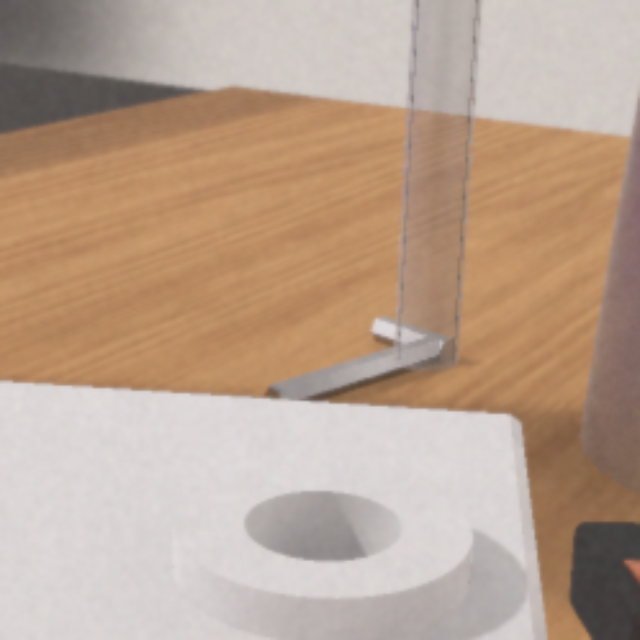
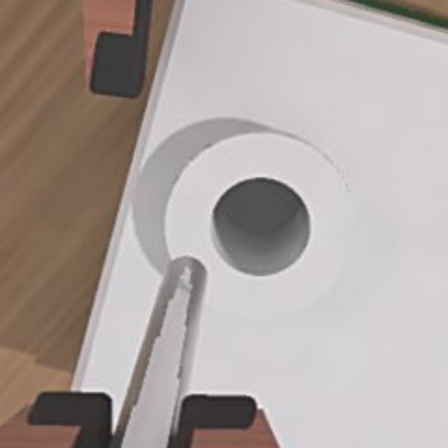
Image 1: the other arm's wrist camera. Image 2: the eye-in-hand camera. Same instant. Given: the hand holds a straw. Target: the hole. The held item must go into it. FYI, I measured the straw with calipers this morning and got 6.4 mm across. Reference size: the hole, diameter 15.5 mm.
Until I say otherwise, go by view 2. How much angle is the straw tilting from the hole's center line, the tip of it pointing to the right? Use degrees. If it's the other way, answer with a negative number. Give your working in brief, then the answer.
Tip at (185, 277)
50 mm back along its center line: (156, 400)
If it were straight, that would be at (158, 400)
The difference has a component of 2.2 px to the left
At about 9.74 px/mm, that's 2.2 / 9.74 = 0.2 mm
Its rear end leans asin(0.2 / 50) = 0° that way
=> 0

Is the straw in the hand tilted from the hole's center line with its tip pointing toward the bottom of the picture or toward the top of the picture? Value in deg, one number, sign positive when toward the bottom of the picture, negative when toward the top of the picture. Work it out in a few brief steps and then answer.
Tip at (185, 277)
50 mm back along its center line: (156, 400)
If it were straight, that would be at (158, 400)
The difference has a component of 0.2 px toward the bottom of the picture
At about 9.27 px/mm, that's 0.2 / 9.27 = 0.0 mm
Its rear end leans asin(0.0 / 50) = 0° that way
=> 0

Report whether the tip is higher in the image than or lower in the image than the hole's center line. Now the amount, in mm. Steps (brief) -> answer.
Tip at (185, 277), hole at (260, 227)
Gap along the axis ≈ 15.2 mm
Pushed straight in, it lands at (191, 252)
Its miss has a component of 24.7 px toward the bottom of the picture
Scale that way ≈ 6.37 px/mm
Offset = 24.7 / 6.37 = 3.9 mm
=> 3.9 mm lower
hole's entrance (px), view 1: (323, 524)
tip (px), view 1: (425, 360)
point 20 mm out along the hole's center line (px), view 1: (330, 330)
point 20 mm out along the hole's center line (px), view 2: (260, 258)
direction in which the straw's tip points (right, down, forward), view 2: [-0.05, -0.15, 0.99]
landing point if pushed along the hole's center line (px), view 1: (417, 501)

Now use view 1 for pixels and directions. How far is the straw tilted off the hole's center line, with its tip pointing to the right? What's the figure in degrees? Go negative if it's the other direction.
0

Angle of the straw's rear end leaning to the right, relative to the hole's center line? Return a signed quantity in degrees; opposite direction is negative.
0
